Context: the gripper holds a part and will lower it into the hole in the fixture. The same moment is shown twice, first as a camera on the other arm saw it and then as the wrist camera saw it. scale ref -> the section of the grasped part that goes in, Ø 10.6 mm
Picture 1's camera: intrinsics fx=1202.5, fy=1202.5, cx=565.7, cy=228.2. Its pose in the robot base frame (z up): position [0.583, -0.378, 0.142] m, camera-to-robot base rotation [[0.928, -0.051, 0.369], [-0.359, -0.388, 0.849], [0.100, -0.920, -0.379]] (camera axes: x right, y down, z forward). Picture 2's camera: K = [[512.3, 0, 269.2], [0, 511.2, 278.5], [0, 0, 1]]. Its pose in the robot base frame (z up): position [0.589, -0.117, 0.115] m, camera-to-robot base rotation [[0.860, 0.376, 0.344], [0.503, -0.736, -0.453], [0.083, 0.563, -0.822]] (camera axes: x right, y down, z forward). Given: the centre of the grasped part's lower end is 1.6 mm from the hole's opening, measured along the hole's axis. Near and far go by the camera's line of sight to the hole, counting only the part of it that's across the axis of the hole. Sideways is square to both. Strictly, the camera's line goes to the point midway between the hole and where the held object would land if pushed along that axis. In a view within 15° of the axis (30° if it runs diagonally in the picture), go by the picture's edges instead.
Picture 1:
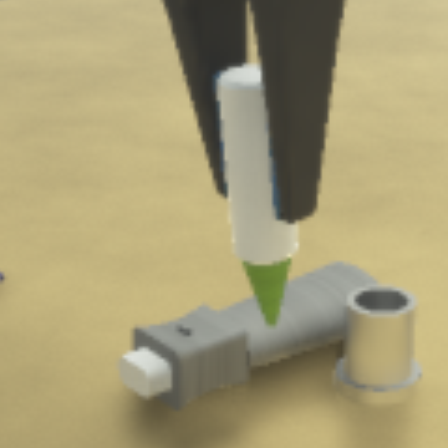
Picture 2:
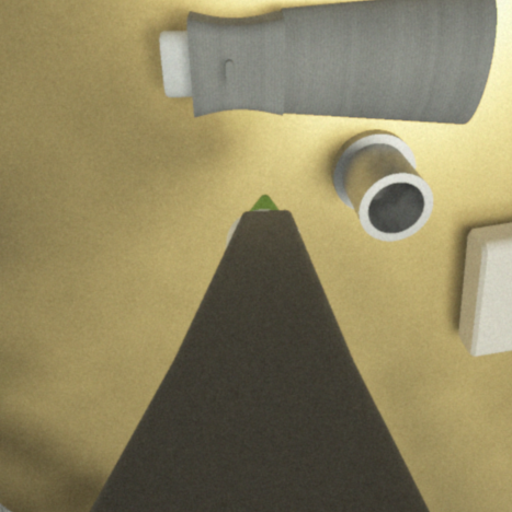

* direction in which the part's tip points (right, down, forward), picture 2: [0.00, -0.55, 0.83]
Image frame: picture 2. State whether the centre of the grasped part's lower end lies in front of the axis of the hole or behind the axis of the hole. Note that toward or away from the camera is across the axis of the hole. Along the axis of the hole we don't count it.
in front
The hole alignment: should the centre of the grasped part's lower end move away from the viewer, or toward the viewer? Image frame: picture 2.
away
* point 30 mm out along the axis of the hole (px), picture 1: x=387, y=174
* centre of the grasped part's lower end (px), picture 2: x=265, y=199
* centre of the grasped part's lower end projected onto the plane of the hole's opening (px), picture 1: x=271, y=331
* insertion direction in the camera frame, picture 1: [-0.10, 0.92, 0.38]
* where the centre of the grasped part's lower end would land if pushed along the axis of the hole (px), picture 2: x=264, y=195
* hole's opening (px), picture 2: x=396, y=208
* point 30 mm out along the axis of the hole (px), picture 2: x=450, y=293
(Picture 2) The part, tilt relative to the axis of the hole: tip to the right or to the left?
right
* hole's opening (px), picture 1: x=381, y=300
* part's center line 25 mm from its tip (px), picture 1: x=263, y=215
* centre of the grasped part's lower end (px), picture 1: x=271, y=324
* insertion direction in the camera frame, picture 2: [-0.08, -0.56, 0.82]
